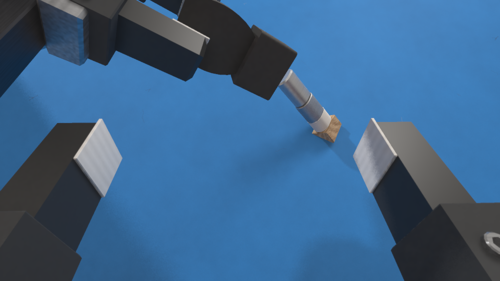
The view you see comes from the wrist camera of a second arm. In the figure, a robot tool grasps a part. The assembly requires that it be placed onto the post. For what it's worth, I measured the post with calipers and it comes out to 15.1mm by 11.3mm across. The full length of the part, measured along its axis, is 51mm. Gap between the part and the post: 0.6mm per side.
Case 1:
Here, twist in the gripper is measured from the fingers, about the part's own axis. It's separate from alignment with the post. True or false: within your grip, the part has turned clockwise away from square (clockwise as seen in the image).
False

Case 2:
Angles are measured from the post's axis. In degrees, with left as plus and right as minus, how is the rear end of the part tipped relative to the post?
+19°

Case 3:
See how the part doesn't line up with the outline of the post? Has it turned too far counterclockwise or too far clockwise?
clockwise

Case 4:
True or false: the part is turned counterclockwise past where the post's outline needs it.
False

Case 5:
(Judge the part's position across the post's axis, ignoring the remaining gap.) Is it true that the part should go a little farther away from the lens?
Yes

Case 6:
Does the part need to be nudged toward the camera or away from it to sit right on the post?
Away from it

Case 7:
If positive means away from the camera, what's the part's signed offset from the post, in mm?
-39 mm
